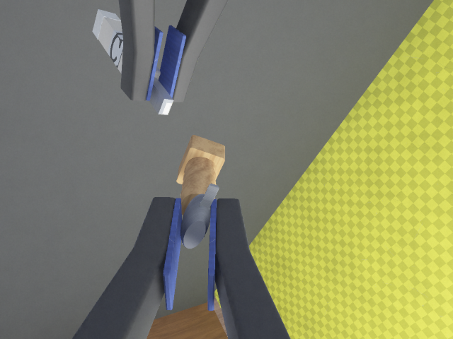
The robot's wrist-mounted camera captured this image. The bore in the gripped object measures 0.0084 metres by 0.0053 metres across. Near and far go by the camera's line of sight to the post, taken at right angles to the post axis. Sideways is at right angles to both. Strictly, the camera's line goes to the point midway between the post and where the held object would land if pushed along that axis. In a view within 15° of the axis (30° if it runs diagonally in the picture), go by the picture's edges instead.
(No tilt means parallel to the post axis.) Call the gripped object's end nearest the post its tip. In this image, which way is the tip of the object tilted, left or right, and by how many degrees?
Right, 20 degrees
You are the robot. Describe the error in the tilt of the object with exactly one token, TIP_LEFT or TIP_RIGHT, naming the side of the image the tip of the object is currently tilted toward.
TIP_RIGHT
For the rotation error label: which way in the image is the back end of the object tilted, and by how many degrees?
Left, 20°
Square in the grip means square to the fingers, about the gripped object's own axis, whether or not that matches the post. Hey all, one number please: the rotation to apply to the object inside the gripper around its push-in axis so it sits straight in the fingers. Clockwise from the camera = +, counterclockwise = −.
-20°
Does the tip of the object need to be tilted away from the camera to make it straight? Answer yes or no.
no
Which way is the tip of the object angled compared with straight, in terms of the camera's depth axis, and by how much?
Away from the camera, 25°
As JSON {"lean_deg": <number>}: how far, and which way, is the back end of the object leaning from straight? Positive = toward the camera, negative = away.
{"lean_deg": 25}
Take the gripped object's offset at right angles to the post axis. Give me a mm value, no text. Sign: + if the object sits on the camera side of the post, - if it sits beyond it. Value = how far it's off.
-3.4
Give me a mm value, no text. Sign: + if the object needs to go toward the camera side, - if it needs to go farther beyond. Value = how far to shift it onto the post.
3.4
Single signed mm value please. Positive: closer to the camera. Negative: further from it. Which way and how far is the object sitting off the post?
-3.4
